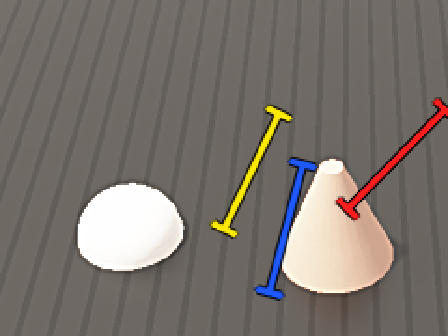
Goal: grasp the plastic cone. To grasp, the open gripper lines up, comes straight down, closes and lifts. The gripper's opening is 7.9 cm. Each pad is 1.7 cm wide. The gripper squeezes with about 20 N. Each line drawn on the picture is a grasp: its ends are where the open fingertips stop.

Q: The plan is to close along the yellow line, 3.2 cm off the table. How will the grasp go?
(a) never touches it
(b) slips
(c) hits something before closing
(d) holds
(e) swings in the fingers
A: a
